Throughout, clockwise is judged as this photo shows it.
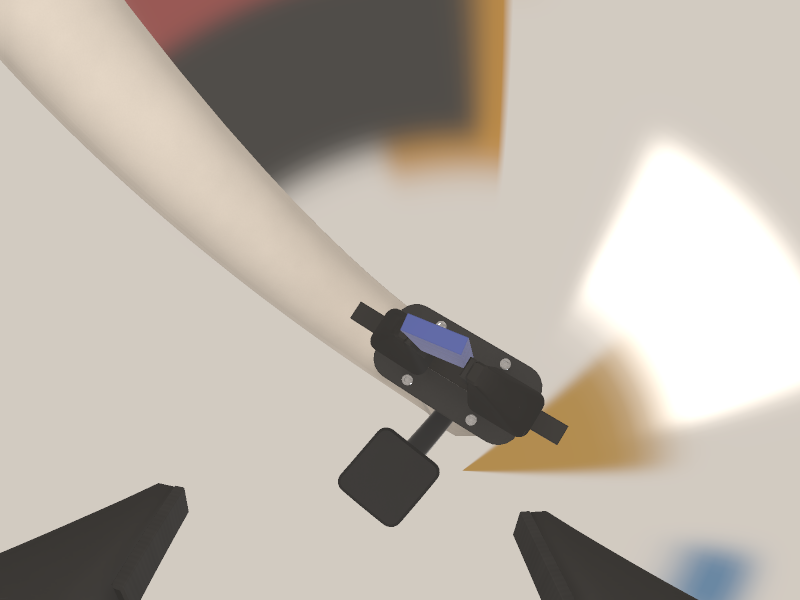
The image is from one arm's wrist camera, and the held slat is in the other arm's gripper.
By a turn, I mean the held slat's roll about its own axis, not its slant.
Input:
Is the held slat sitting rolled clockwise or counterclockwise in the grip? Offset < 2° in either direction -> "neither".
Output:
Counterclockwise
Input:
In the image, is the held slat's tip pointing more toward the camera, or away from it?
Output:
Toward
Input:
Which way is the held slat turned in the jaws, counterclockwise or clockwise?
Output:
Counterclockwise
